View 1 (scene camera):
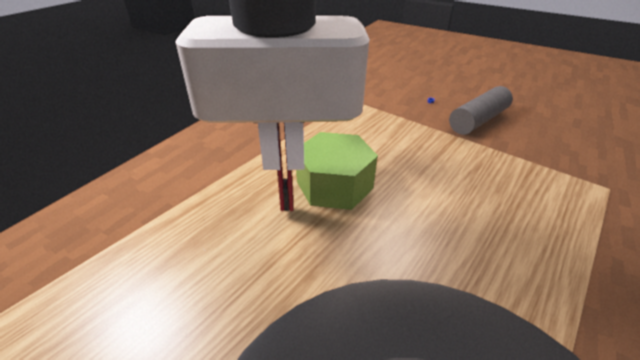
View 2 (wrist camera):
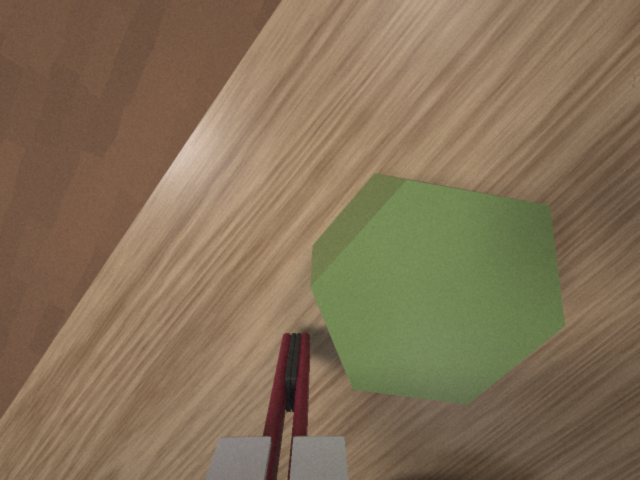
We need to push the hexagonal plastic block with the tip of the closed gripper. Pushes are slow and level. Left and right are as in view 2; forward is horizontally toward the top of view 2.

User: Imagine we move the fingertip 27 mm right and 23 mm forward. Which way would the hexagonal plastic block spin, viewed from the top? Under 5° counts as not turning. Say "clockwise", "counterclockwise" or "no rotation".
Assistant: no rotation

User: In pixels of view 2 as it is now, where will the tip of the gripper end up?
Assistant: (355, 303)

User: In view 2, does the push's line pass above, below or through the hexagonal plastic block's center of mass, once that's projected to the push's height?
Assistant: Through it

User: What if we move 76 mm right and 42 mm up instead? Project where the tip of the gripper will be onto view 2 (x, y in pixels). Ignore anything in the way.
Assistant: (520, 432)
